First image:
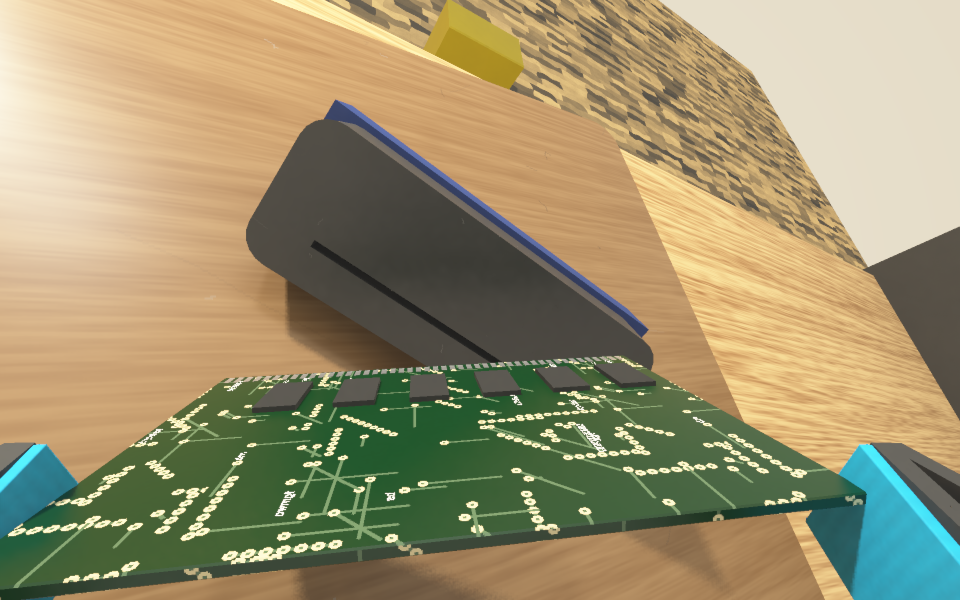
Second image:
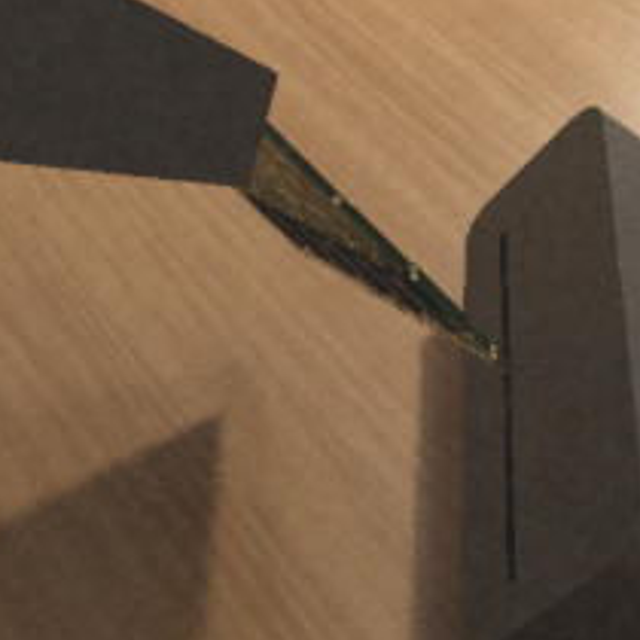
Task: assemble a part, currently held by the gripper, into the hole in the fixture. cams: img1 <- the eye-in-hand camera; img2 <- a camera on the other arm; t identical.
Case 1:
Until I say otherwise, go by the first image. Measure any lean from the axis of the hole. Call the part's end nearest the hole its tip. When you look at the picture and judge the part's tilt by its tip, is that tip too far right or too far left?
The tip is too far left.

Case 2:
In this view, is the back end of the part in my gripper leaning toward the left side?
No

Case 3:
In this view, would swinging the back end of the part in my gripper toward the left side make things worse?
No

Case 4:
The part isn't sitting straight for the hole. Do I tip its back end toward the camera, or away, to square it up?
Away

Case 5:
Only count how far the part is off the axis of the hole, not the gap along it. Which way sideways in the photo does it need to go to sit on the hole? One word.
right

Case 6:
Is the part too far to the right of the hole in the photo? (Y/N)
N

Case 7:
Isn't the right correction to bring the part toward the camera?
No

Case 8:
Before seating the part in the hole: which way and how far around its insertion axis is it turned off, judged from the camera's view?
counterclockwise 36°
